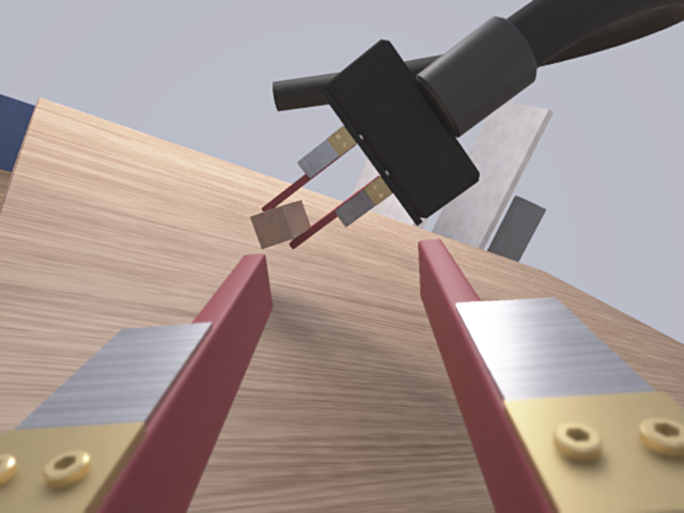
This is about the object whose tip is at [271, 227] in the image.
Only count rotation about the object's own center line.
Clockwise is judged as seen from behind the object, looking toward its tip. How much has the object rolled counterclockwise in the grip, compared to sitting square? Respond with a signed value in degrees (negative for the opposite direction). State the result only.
18

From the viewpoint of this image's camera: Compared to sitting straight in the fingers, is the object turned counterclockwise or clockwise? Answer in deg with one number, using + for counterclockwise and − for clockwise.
-18

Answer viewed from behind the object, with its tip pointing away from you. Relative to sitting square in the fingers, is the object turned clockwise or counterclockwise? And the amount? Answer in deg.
18° counterclockwise

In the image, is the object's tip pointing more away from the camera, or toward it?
toward

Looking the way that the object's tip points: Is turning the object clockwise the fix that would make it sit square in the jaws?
yes
